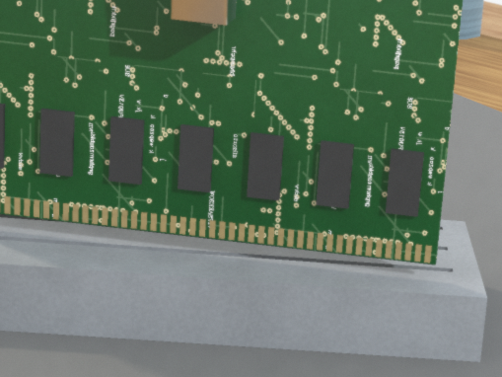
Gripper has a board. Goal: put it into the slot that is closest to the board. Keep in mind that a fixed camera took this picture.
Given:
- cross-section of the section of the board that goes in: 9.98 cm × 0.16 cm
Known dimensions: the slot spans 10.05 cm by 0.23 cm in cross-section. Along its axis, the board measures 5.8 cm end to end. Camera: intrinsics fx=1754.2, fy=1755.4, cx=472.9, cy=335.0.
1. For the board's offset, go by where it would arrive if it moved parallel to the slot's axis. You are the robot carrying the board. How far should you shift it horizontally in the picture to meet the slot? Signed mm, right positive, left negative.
+3.5 mm
